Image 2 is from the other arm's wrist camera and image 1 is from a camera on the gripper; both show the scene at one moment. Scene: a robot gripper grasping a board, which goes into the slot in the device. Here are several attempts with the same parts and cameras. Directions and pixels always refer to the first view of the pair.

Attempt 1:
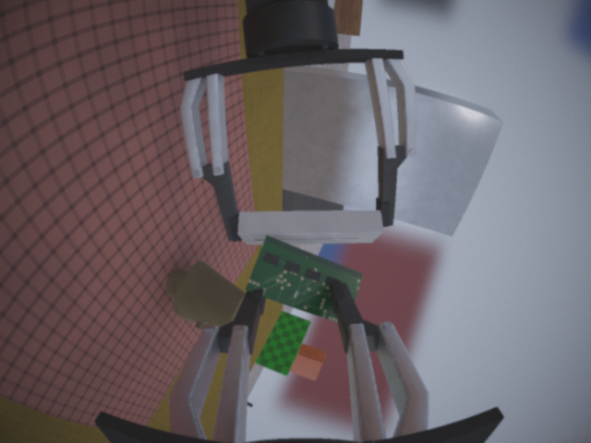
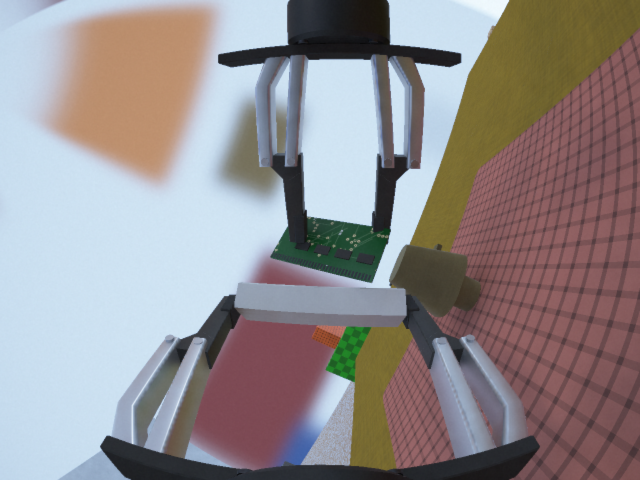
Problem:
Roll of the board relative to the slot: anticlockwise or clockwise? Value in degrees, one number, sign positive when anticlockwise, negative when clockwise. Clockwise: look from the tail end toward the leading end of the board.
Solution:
-15.5
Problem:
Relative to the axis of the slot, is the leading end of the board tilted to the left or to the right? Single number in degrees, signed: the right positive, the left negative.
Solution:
19.8
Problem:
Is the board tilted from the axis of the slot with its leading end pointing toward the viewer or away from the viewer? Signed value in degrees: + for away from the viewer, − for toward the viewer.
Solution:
1.8
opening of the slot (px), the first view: (306, 239)
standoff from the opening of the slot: 12.4 mm

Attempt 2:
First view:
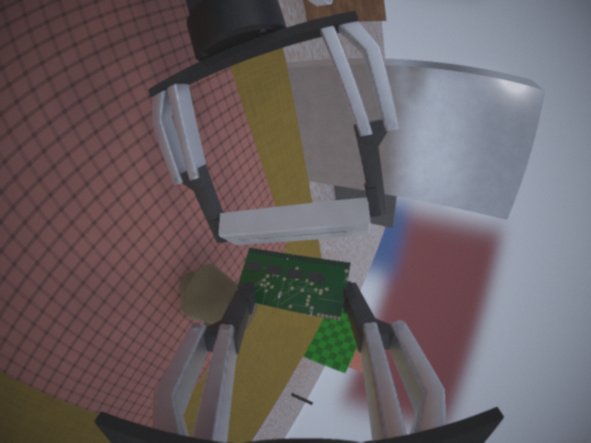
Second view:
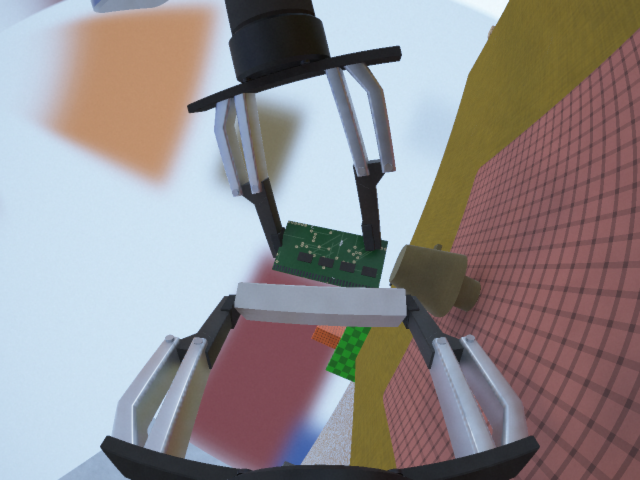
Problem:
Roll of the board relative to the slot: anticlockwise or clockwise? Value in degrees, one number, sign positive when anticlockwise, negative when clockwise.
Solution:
-0.6
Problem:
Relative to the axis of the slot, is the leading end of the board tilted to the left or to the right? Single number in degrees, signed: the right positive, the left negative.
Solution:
14.0
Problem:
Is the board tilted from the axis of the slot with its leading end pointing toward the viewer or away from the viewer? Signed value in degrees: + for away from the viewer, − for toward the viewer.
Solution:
6.5
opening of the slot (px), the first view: (289, 236)
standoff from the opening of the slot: 10.6 mm
